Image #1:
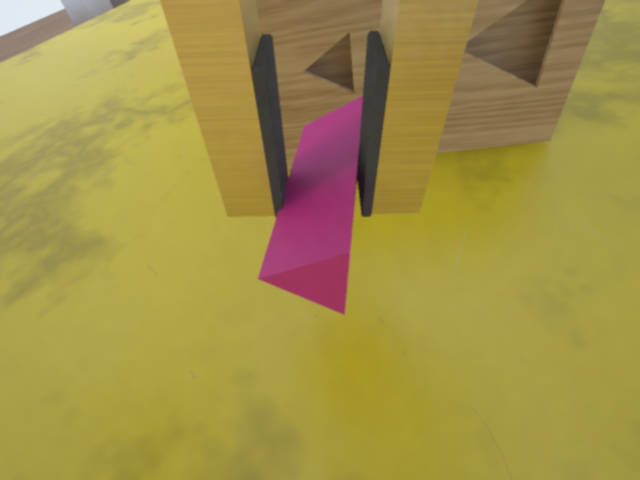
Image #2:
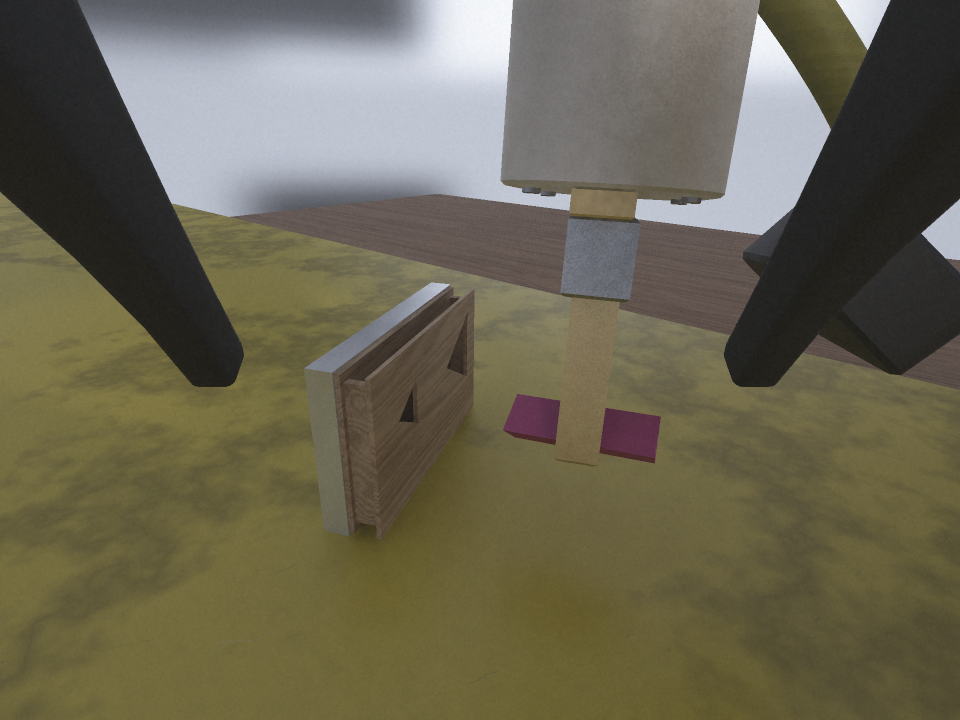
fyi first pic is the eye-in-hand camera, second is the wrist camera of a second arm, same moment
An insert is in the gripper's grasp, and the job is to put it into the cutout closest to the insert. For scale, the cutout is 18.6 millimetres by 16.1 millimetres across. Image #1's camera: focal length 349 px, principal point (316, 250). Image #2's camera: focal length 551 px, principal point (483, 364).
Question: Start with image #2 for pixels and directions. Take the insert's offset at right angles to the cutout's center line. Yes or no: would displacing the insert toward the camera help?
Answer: Yes
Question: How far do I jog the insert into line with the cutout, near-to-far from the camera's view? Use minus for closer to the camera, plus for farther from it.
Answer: -2 mm
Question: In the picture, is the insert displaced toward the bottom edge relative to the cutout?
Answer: No
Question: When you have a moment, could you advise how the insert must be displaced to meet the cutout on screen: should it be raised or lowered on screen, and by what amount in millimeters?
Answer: Lowered, 1 mm
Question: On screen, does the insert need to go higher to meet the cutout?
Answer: No
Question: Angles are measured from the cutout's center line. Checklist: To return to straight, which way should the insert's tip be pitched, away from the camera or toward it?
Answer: The tip should be pitched 5° toward the camera.
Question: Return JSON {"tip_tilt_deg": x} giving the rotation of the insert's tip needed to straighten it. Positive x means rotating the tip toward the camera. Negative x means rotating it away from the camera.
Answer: {"tip_tilt_deg": 5}
